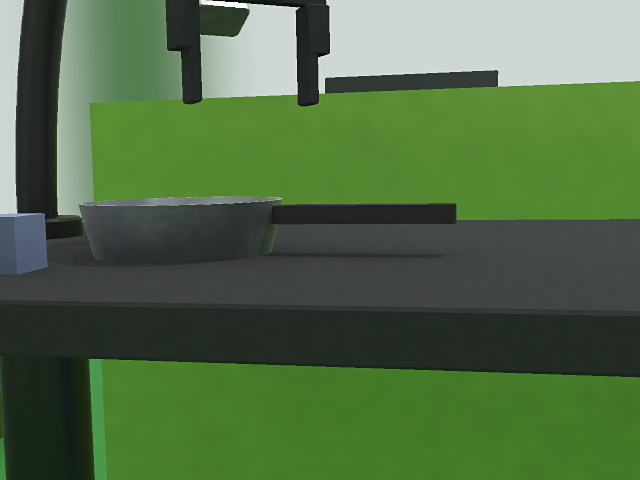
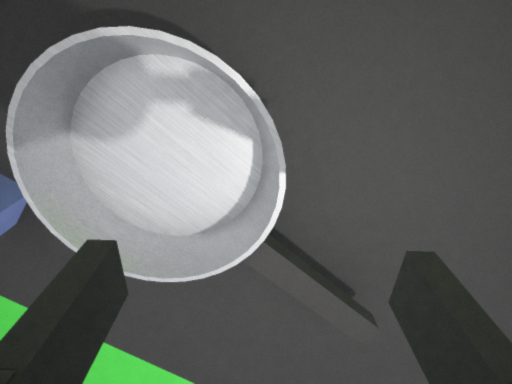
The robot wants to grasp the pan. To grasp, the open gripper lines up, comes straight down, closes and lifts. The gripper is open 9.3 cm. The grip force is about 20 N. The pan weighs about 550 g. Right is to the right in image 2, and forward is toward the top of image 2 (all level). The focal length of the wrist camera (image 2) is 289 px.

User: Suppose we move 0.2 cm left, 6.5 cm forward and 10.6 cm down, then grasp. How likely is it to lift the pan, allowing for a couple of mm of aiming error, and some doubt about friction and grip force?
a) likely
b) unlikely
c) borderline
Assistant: b

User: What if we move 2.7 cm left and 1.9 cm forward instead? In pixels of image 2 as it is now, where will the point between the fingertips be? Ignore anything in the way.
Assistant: (175, 224)

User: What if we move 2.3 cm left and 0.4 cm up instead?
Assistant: (190, 278)

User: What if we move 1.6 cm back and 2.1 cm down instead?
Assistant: (260, 265)

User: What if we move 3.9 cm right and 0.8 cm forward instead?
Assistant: (379, 250)
